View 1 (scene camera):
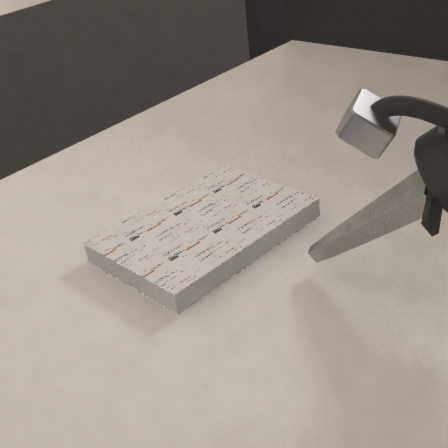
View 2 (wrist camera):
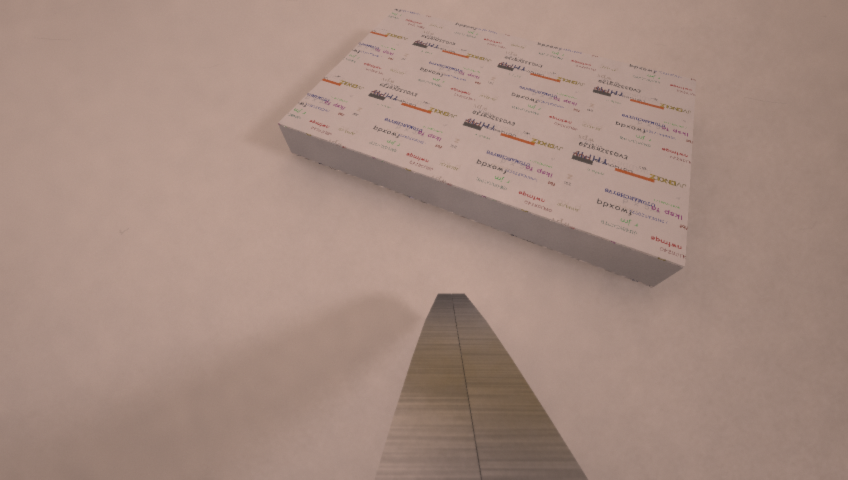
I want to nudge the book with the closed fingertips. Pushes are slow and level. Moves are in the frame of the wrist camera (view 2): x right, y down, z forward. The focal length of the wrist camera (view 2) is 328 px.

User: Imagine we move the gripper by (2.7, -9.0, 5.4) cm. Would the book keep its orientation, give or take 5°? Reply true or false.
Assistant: true
